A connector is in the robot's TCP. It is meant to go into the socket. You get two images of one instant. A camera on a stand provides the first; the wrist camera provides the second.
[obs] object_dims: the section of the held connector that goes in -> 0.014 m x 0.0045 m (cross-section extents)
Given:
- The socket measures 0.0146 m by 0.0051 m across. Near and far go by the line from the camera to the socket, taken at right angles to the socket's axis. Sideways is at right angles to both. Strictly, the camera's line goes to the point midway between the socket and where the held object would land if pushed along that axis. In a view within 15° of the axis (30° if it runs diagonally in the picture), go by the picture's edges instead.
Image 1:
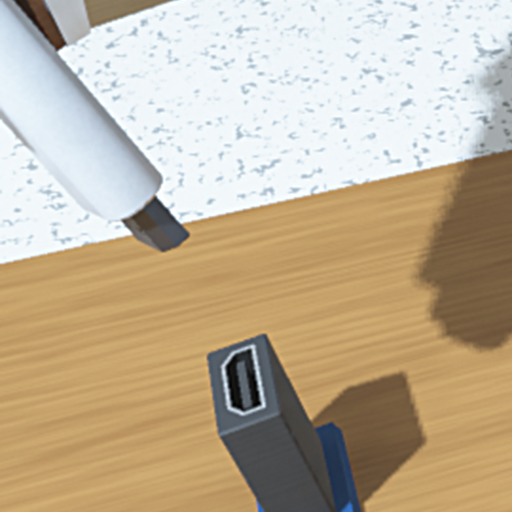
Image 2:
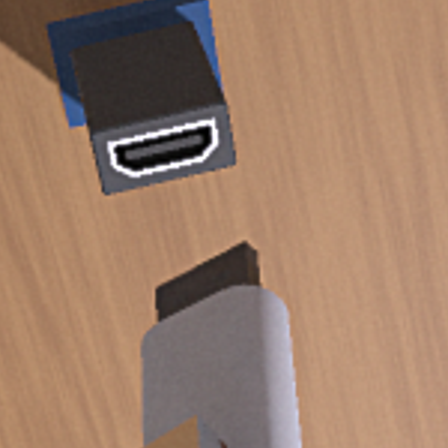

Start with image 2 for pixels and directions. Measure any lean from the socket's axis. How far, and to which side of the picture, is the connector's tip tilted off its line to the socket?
11° to the right
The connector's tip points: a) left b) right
b
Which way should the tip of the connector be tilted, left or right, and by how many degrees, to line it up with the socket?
Left, 11 degrees
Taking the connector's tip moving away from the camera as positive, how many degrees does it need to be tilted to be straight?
13°
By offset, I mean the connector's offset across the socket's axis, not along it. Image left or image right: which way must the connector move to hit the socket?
Image left
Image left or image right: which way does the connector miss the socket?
Image right
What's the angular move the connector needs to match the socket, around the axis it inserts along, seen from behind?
28 degrees clockwise
